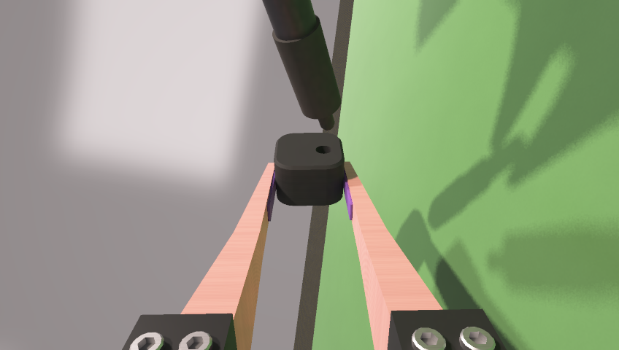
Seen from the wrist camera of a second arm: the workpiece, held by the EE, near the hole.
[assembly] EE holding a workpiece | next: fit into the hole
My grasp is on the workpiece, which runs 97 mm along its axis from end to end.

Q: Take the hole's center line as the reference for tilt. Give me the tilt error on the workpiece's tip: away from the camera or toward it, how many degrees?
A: Away from the camera, 19°
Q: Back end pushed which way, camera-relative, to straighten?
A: Away from the camera.
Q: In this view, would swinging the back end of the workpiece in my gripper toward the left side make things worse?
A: Yes
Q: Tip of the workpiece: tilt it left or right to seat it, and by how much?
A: Left by 14°
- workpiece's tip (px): (328, 126)
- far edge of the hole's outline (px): (323, 145)
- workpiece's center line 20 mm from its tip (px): (315, 87)
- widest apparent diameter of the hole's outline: 16 px
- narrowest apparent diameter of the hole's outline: 8 px
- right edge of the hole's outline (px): (331, 149)
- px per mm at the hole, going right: 2.4
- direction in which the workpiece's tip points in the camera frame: [0.27, 0.59, 0.76]
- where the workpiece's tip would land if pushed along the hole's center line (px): (328, 150)
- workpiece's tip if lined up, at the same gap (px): (323, 125)
